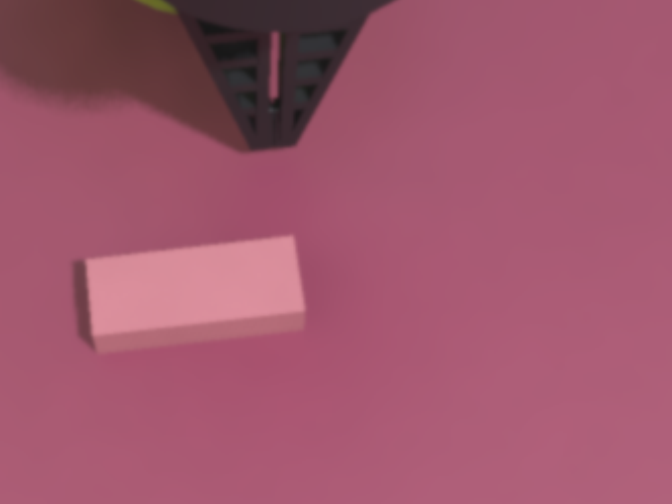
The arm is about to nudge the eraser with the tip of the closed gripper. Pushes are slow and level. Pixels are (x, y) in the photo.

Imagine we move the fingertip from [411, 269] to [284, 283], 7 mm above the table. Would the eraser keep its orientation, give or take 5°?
Yes.
